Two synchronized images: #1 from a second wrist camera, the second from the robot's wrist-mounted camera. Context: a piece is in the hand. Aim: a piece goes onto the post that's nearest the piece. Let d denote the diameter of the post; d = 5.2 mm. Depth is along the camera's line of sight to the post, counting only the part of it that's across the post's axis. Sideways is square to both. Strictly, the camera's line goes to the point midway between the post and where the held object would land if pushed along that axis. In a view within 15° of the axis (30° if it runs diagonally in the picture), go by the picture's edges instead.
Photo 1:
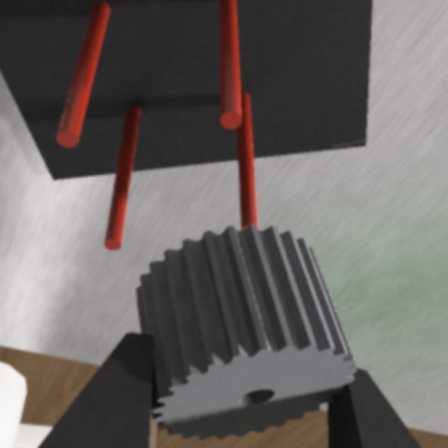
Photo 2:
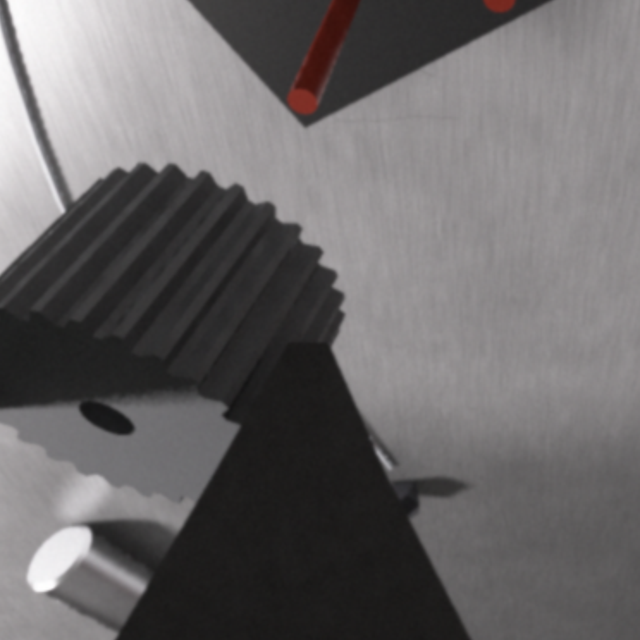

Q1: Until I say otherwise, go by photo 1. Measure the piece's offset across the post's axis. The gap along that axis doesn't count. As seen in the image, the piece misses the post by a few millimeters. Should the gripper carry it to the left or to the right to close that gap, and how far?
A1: To the right, 1.6 mm
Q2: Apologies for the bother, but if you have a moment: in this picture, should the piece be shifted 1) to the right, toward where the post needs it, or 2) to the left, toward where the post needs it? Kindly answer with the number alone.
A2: 1
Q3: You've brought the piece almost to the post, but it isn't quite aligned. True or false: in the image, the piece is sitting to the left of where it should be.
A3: True
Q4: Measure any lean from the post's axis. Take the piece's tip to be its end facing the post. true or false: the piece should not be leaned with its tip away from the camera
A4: false
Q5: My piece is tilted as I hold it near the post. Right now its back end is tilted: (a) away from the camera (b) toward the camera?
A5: a
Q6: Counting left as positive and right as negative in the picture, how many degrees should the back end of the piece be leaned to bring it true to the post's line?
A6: 11.2°
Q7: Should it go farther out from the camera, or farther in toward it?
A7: Farther in toward the camera, 2.9 mm.
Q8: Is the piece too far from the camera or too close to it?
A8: Too far from the camera, by 2.9 mm.
